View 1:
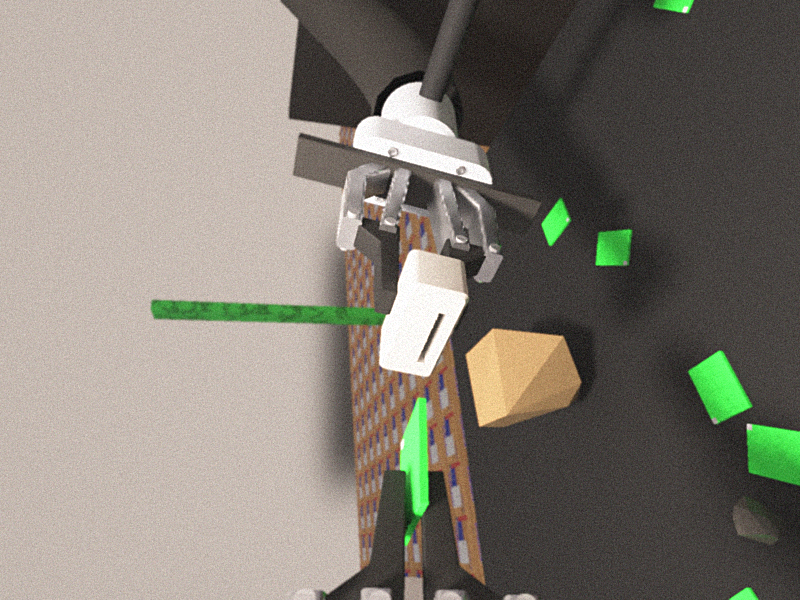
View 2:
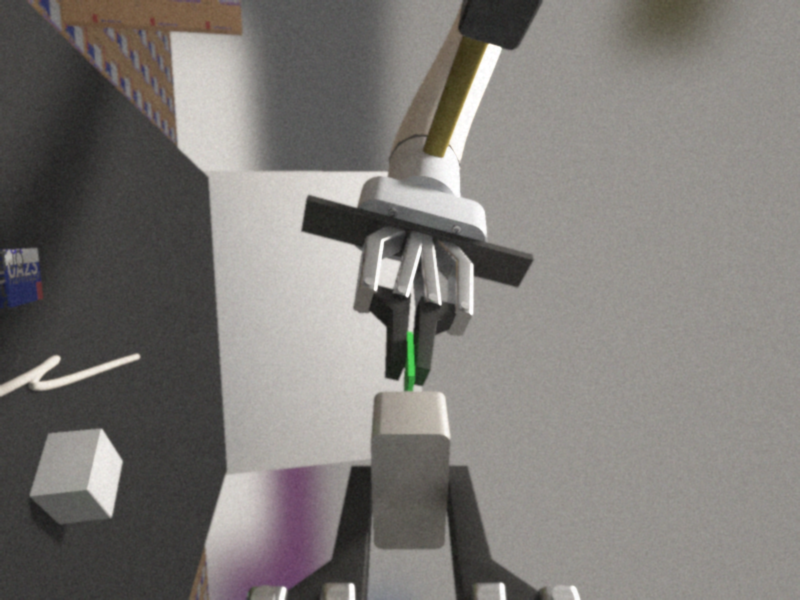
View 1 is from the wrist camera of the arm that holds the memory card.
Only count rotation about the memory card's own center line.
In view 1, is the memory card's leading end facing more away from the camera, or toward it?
Away

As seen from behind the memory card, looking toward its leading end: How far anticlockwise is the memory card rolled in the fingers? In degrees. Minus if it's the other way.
-11.8

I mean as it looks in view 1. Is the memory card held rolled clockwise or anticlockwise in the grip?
Clockwise

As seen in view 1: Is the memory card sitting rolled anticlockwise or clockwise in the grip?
Clockwise
